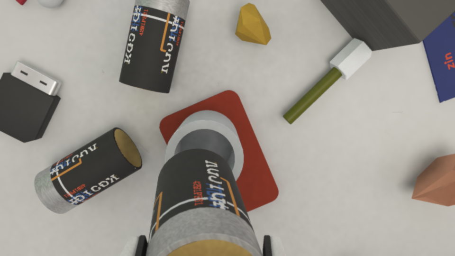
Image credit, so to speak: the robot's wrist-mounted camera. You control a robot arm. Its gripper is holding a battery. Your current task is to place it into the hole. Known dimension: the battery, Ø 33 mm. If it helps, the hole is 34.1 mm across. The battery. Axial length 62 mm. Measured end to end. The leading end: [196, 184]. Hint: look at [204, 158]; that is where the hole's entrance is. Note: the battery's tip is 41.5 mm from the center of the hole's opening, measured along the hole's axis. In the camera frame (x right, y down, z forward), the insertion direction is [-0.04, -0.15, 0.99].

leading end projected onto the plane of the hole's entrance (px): [201, 160]
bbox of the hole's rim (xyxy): [173, 128, 234, 188]
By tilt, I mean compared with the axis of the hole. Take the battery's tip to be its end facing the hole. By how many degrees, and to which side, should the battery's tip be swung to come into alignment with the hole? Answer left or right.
6 degrees, right
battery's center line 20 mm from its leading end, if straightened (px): [192, 201]
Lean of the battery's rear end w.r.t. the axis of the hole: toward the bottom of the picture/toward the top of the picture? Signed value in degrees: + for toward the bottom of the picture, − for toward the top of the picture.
8
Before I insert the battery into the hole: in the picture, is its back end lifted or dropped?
Dropped
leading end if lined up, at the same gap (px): [200, 182]
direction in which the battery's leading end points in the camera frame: [-0.14, -0.28, 0.95]
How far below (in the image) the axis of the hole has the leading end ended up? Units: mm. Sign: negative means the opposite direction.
0.7
